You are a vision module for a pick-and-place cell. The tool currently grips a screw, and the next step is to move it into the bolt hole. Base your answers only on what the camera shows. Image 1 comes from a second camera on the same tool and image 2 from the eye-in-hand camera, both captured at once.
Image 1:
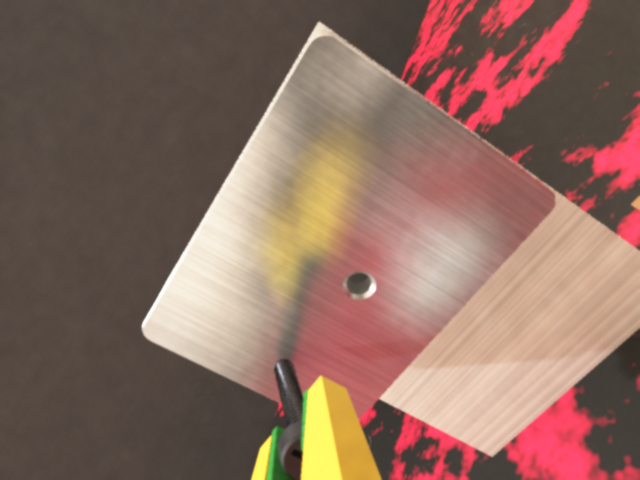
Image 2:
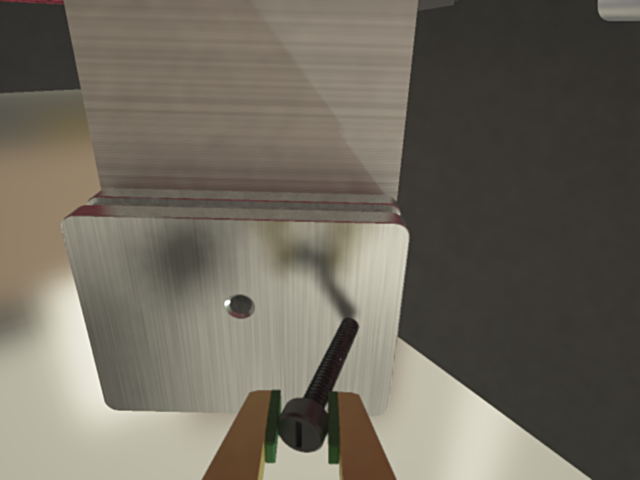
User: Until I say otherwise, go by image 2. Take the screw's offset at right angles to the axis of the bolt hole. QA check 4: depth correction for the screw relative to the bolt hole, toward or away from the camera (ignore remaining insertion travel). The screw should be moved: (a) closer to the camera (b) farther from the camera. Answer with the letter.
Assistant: a
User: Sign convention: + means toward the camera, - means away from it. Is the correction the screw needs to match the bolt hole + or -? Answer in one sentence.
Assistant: The correction is +.
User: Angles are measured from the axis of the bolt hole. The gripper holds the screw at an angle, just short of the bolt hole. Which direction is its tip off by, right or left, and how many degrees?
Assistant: Right, 18 degrees
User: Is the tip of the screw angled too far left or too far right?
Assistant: Too far right
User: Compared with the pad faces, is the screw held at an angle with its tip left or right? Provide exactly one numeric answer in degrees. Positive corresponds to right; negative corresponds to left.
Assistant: 18
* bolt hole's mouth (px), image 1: [359, 285]
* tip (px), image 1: [283, 367]
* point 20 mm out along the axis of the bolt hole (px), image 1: [365, 328]
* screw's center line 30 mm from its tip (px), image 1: [298, 422]
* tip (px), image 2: [350, 325]
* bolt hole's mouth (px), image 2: [240, 306]
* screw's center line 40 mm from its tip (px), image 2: [304, 422]
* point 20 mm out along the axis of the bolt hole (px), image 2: [227, 349]
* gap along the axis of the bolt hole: 2.9 mm
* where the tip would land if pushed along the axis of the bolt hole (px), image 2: [349, 319]
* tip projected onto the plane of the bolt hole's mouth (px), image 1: [284, 360]
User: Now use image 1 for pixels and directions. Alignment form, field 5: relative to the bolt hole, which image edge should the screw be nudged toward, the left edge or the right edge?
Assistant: Right edge
